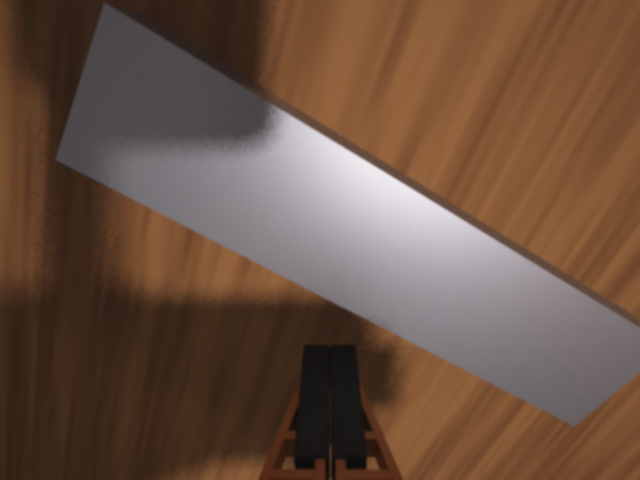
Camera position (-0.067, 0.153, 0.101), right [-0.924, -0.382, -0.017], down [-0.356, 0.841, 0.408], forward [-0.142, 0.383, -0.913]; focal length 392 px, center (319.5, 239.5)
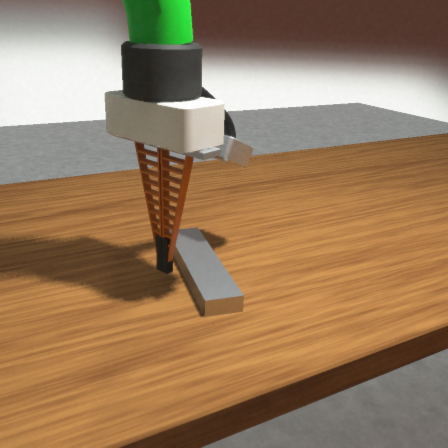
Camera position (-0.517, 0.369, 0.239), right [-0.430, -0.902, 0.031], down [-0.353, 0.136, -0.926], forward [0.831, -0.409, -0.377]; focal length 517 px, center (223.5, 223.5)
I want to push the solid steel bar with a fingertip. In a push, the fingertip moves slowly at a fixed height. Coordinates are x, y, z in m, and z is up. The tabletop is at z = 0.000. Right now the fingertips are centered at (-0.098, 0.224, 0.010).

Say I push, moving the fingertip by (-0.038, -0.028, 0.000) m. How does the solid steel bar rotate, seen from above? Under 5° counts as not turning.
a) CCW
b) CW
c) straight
a

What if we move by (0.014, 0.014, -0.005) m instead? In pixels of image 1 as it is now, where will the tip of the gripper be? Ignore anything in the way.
(271, 362)

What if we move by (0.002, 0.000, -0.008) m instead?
(322, 336)
